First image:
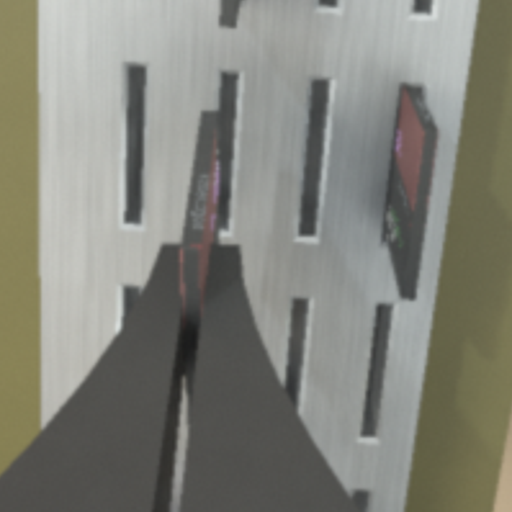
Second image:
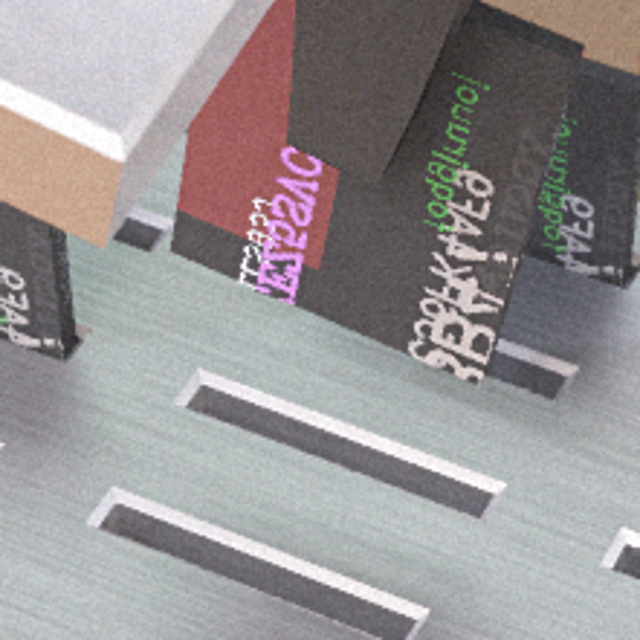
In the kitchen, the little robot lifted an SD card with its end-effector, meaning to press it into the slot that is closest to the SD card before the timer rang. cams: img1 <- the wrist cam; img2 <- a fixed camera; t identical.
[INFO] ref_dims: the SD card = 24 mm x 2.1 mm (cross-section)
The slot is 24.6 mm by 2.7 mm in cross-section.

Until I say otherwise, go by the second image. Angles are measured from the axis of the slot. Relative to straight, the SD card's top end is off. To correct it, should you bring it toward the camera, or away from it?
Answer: away
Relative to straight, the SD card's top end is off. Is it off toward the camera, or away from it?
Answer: toward
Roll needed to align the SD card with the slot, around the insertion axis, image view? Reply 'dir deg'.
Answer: cw 3
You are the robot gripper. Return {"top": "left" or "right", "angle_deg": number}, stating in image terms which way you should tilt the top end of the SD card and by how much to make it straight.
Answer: {"top": "left", "angle_deg": 8}
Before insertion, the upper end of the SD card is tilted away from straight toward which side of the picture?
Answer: Right
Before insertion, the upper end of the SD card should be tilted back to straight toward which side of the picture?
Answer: Left
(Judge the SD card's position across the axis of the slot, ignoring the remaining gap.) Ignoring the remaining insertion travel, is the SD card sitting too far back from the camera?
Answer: No.
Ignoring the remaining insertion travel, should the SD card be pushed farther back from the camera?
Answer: Yes.
